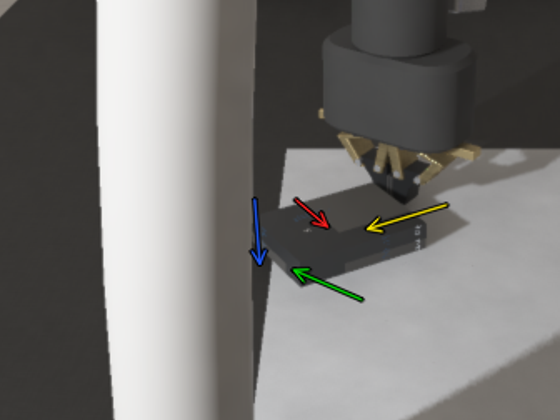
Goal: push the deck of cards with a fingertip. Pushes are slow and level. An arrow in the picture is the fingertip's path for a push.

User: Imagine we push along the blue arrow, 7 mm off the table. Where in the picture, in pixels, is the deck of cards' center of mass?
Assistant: (338, 232)

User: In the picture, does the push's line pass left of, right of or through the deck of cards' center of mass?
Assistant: Left of it

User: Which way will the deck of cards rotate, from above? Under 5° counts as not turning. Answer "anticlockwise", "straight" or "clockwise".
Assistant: anticlockwise
